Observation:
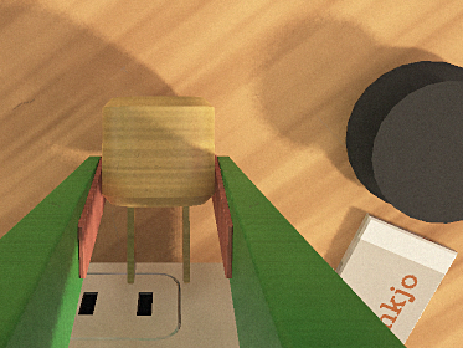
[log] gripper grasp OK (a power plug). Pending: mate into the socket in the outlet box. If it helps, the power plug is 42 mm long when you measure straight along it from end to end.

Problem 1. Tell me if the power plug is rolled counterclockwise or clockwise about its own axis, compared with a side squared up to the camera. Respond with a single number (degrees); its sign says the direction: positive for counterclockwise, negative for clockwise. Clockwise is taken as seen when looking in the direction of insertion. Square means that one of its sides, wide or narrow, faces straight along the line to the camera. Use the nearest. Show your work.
Across its leading end, its midline runs from (128, 280) to (189, 280)
Square to the camera, that would run from (128, 280) to (189, 279)
So it's rolled about 1° clockwise
Final answer: -1
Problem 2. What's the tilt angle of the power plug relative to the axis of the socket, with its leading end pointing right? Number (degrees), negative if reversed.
-1
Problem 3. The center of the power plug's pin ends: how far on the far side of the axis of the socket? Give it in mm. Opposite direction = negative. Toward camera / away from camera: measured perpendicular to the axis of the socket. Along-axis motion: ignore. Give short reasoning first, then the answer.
Leading end at (158, 280), socket at (116, 303)
Gap along the axis ≈ 2.9 mm
Pushed straight in, it lands at (159, 291)
Its miss has a component of 10.0 px away from the camera
Scale that way ≈ 2.78 px/mm
Offset = 10.0 / 2.78 = 3.6 mm
Final answer: 3.6
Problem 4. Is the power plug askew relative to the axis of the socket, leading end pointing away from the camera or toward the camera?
toward
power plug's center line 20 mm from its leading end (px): (158, 191)
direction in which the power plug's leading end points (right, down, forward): [0.01, 0.99, -0.14]
